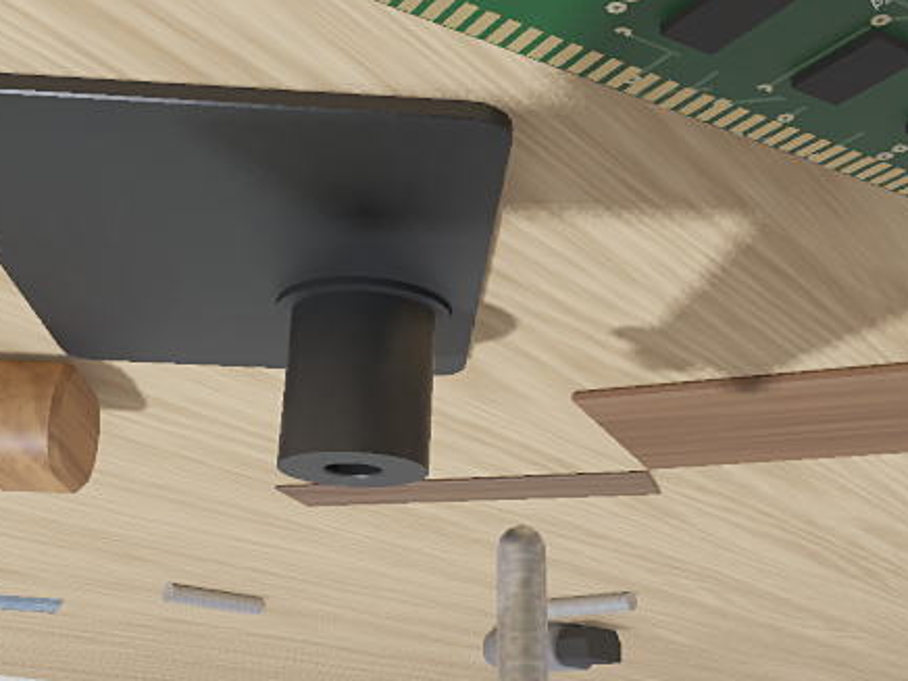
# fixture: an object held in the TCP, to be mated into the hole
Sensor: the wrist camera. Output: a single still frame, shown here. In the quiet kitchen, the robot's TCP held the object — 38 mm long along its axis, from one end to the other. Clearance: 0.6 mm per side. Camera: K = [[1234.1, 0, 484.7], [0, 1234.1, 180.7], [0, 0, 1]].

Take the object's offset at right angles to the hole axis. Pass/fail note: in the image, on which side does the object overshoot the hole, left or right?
Right
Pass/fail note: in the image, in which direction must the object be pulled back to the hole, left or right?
Left
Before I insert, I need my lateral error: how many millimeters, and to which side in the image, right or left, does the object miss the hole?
19.9 mm, right
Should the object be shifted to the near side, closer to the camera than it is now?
No
